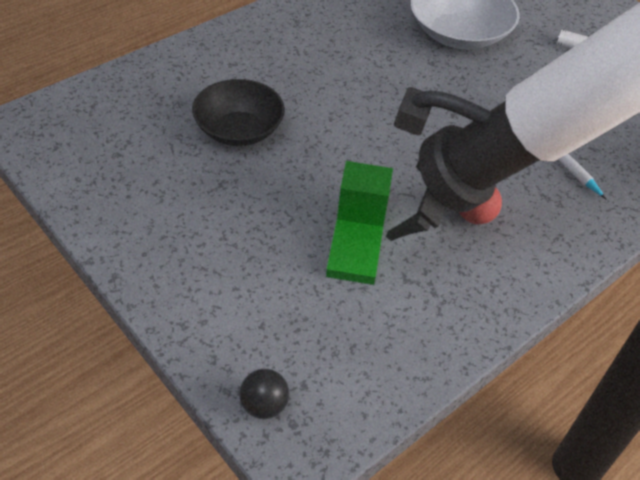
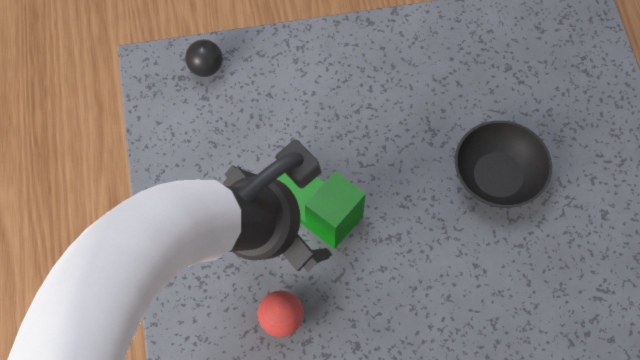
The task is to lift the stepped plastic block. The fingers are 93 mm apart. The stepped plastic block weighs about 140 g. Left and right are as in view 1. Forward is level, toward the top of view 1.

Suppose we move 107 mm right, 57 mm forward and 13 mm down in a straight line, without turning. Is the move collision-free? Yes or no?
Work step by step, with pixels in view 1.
Path of the gripper's tip: (404, 200) to (500, 172)
Height above the table: 57 mm to 43 mm
Nothing is in the way.
Answer: Yes
